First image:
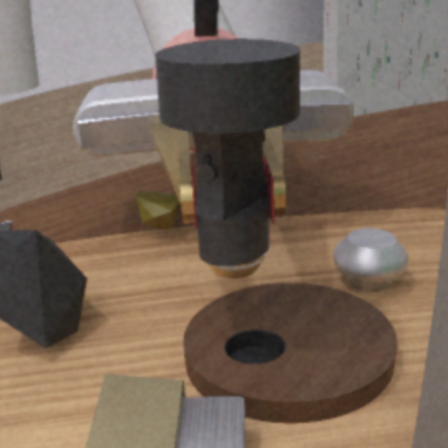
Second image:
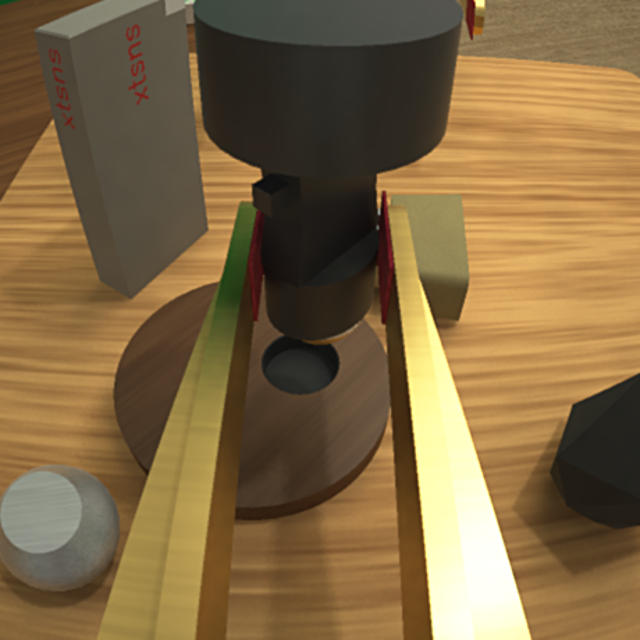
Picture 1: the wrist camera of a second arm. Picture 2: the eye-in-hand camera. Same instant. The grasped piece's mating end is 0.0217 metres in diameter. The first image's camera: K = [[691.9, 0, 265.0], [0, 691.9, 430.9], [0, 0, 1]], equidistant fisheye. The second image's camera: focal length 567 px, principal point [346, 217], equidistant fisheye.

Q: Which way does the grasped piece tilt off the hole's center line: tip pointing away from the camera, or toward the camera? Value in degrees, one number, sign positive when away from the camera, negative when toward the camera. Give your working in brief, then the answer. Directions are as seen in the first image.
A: Tip at [235, 267]
50 mm back along its center line: [230, 136]
If it were straight, that would be at [229, 136]
The difference has a component of 0.3 px toward the camera
At about 0.86 px/mm, that's 0.3 / 0.86 = 0.3 mm
Its rear end leans asin(0.3 / 50) = 0° that way
Answer: 0
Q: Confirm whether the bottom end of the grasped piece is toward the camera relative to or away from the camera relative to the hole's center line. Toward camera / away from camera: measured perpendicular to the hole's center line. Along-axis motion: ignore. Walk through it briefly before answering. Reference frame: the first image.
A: The first image: tip at [235, 267], hole at [255, 346]
The second image: tip at [320, 319], hole at [300, 362]
Let g be the gap along the axis, d the offset away from the first image's camera, and s the offset to the right in the first image
s ≈ -6.2 mm
In the first image it looks 28.9 mm out along the axis: 0.83 g + 0.56 d + 0.01 s = 28.9
In the second image it looks 10.7 mm out along the axis: 0.59 g - 0.8 d + 0.11 s = 10.7
Solving: g = 29.7 mm, d = 7.7 mm
Answer: away
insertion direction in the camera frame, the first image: [0.02, 0.75, 0.66]
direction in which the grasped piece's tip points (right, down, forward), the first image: [0.01, 0.75, 0.67]
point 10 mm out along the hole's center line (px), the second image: [300, 341]
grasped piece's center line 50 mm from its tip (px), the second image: [324, 147]
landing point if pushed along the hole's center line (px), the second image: [318, 385]
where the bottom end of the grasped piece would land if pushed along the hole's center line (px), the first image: [238, 335]
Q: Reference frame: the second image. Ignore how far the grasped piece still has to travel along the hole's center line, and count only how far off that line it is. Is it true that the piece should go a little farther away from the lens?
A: Yes
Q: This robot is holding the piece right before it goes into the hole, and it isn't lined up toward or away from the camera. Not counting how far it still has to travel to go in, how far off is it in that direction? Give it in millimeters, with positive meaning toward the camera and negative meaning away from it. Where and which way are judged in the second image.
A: +8.5 mm
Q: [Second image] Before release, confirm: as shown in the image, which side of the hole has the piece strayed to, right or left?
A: Right
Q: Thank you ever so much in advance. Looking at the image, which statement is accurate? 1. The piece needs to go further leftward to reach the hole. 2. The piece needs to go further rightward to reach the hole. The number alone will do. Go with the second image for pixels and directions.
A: 1
